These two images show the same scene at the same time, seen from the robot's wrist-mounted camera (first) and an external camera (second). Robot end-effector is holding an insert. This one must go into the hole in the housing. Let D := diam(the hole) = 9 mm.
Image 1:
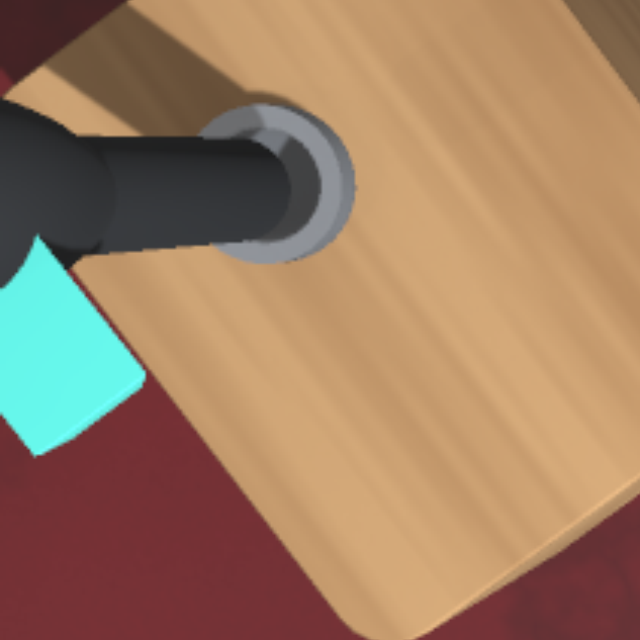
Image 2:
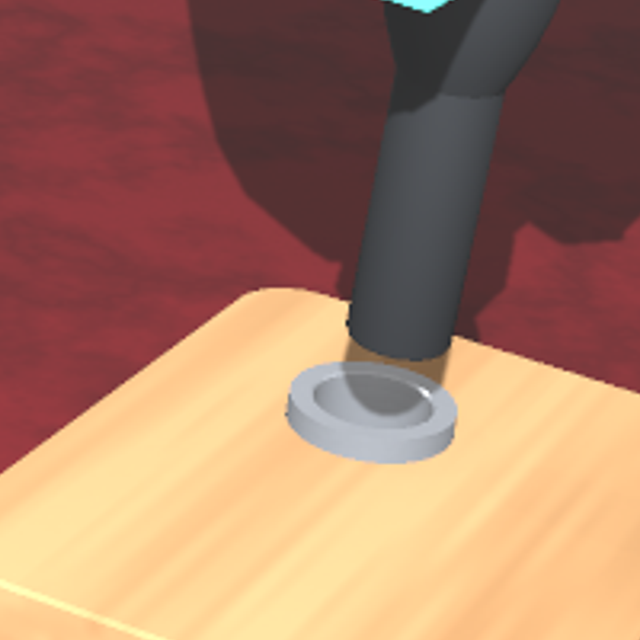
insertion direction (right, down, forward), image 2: [-0.16, 0.92, 0.37]
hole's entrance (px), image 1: (262, 184)
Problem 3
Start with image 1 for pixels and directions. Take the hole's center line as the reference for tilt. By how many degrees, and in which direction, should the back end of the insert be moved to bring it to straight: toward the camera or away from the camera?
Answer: 2°, away from the camera
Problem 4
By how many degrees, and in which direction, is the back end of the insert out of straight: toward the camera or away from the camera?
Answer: 2°, toward the camera
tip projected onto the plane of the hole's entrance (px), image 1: (287, 186)
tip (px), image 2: (398, 336)
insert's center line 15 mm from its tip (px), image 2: (436, 150)
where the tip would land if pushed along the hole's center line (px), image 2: (386, 411)
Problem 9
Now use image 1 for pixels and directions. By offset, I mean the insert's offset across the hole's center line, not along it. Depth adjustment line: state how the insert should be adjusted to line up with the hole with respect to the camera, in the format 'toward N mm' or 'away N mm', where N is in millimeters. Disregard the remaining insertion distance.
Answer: away 2 mm
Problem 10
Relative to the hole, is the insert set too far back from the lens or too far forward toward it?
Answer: Too far forward toward the lens, 2 mm.
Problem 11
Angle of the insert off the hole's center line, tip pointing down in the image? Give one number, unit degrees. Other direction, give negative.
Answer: 1
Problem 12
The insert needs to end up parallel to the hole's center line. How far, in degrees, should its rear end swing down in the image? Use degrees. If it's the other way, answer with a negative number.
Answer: 1
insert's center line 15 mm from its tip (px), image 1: (112, 194)
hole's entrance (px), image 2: (373, 399)
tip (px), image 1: (240, 189)
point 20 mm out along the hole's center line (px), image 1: (88, 197)
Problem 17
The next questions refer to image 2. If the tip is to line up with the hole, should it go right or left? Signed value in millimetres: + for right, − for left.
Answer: -1
